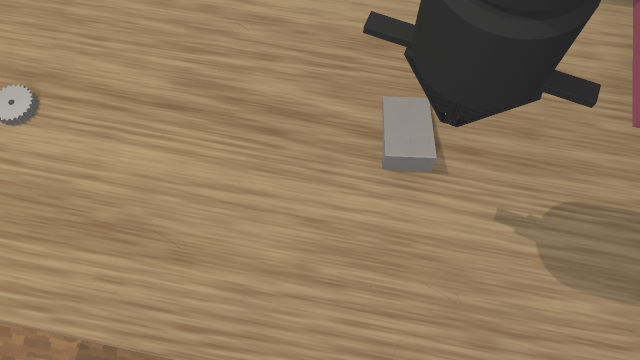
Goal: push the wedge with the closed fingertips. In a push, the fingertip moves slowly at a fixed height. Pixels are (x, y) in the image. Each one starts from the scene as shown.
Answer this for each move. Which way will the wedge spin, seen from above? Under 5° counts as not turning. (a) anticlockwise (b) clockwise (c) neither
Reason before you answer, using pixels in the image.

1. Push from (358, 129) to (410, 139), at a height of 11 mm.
Center of mass: (407, 138)
Looking along the push, its line passes 1 mm right of the center of mass.
That leaves almost no lever to turn it.
Answer: c

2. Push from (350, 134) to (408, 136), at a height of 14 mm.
Center of mass: (407, 138)
The line of the push goes through the center of mass.
That leaves almost no lever to turn it.
Answer: c

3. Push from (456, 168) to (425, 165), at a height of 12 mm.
Center of mass: (407, 138)
Looking along the push, its line passes 27 mm left of the center of mass.
Pushing on the left turns it clockwise.
Answer: b
